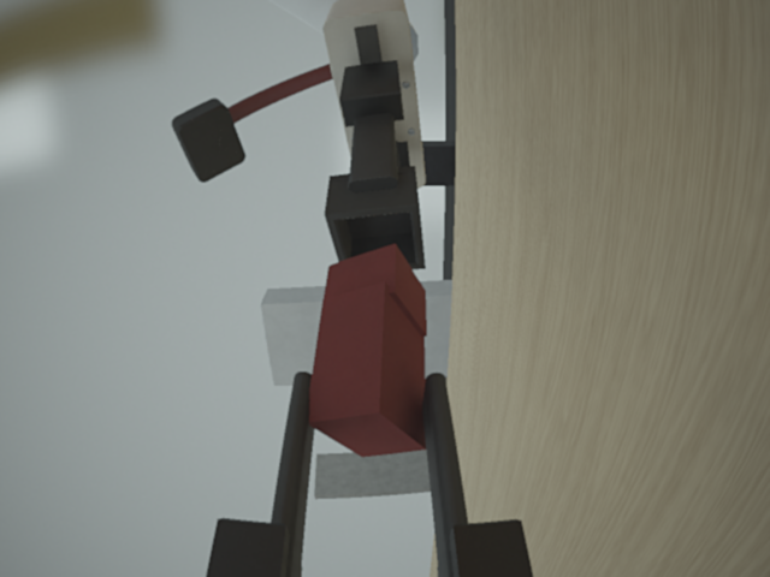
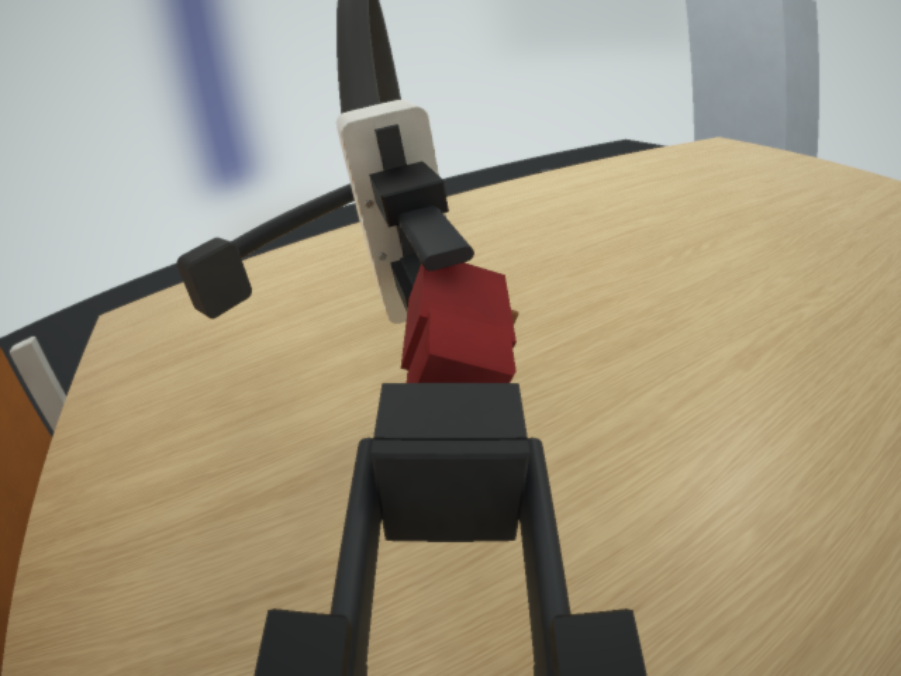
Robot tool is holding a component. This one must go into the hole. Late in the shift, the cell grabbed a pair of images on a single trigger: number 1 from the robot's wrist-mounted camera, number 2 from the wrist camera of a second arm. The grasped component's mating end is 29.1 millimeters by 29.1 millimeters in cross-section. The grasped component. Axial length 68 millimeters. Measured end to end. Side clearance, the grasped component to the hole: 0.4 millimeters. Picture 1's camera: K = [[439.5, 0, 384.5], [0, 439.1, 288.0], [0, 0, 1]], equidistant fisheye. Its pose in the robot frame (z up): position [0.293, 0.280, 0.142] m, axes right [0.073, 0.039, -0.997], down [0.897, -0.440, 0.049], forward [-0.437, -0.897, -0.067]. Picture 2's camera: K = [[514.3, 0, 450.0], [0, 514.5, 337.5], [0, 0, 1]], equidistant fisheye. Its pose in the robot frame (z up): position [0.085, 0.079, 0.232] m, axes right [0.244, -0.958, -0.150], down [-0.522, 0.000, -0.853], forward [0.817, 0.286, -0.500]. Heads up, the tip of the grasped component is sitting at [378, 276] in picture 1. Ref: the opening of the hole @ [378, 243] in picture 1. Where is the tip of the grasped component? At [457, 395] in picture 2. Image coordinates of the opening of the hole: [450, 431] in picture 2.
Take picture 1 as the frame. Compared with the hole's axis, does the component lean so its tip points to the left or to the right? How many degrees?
Right, 2.7 deg
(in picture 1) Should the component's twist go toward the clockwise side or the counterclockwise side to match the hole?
clockwise
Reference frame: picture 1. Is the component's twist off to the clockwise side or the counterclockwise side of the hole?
counterclockwise
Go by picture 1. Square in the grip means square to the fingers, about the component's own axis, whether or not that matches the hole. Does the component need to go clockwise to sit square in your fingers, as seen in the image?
Yes
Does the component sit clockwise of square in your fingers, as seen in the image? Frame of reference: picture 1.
No
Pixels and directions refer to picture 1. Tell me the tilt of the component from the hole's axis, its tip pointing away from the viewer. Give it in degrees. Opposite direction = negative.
-0.5
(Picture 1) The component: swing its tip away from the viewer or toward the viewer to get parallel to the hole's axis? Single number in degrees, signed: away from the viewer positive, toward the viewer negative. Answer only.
0.5
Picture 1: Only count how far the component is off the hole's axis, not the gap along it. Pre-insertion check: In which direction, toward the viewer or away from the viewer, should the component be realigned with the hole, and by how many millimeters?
Toward the viewer, 2.4 mm
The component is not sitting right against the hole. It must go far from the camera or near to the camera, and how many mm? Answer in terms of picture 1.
Near to the camera, by 2.4 mm.
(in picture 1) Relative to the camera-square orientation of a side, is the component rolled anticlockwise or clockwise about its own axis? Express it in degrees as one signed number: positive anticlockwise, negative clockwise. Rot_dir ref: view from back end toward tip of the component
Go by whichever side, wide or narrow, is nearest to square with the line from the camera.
28.9
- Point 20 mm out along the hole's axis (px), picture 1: [378, 279]
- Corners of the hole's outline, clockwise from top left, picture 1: [336, 221], [410, 213], [416, 264], [349, 270]
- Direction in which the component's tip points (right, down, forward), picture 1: [0.03, -0.77, 0.63]
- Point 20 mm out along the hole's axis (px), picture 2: [450, 388]
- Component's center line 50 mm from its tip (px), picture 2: [456, 309]
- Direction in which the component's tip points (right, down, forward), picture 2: [0.00, 0.60, -0.80]
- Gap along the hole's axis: 16.0 mm
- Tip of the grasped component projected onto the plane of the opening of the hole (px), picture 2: [458, 430]
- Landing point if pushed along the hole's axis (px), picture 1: [378, 247]
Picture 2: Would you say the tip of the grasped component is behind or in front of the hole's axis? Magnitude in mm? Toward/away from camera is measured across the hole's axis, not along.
In front, 0.2 mm
